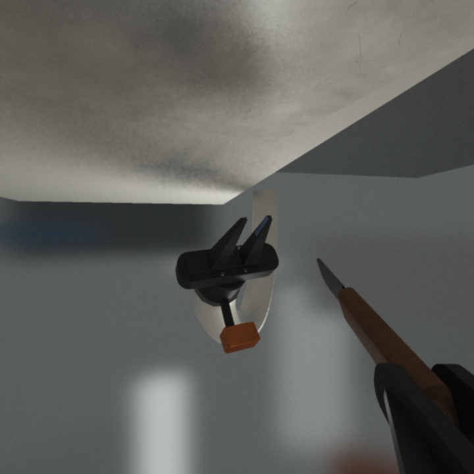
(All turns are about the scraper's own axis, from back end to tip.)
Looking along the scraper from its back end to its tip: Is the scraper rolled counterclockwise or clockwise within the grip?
counterclockwise
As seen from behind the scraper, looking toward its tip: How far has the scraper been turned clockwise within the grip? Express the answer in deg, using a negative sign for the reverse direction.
-19.8
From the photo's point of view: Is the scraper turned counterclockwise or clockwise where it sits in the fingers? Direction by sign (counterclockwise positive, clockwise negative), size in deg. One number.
19.8
